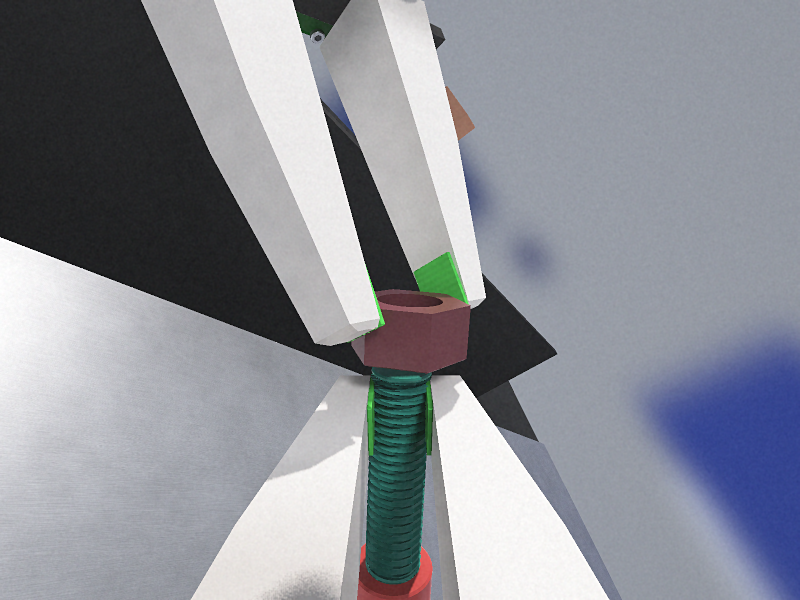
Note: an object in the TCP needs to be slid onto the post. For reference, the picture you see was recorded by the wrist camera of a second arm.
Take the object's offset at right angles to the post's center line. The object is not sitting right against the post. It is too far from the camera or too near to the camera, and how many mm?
Too near to the camera, by 1 mm.
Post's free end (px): (401, 368)
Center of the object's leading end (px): (407, 352)
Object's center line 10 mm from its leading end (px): (409, 314)
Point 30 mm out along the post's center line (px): (407, 251)
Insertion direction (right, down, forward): [-0.04, 0.98, 0.21]
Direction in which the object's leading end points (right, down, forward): [-0.05, 0.98, 0.20]
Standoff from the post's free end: 5 mm
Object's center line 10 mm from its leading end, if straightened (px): (409, 314)
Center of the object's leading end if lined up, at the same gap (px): (402, 351)
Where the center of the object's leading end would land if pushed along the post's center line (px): (406, 370)
